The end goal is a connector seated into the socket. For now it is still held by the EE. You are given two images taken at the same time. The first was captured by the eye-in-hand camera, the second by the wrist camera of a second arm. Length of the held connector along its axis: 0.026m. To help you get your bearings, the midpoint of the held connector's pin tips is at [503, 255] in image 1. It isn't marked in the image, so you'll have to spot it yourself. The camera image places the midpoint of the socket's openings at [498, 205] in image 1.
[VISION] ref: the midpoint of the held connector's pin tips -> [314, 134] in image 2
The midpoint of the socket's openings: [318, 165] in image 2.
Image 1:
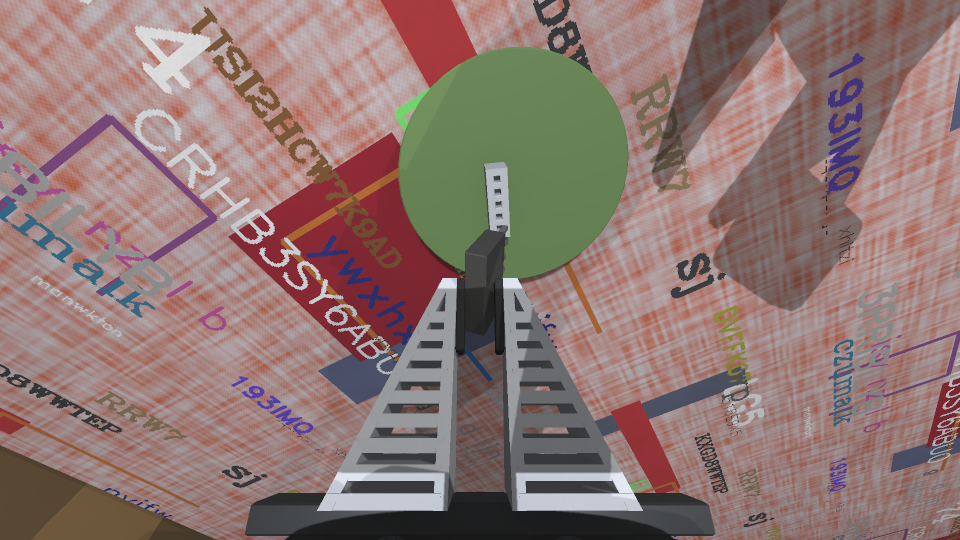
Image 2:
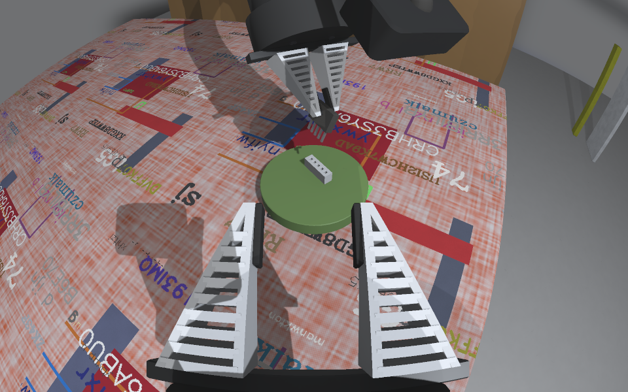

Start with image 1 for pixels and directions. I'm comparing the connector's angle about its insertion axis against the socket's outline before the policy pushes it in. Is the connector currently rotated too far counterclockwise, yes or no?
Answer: No.

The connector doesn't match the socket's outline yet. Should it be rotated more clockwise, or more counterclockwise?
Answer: It should be rotated more counterclockwise.

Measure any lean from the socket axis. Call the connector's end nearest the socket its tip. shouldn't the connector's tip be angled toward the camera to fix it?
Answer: yes

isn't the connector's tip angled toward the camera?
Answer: no

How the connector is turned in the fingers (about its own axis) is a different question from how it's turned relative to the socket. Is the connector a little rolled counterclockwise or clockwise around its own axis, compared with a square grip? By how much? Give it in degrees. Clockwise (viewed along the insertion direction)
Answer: clockwise, 1.4°

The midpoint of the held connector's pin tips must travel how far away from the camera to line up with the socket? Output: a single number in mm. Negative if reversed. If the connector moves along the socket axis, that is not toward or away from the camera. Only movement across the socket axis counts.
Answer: -7

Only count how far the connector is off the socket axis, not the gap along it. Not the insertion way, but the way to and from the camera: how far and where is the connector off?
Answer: 7 mm too far from the camera

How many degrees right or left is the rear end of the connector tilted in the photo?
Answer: 23.5° left.
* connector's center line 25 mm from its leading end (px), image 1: [476, 294]
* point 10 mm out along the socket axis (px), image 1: [501, 214]
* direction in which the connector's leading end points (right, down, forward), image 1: [0.36, -0.47, 0.81]
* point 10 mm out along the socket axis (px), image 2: [318, 156]
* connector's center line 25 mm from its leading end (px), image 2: [326, 108]
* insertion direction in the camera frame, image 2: [0.00, 0.64, 0.77]
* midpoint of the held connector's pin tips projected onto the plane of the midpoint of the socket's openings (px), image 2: [314, 159]
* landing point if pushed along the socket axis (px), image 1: [495, 223]
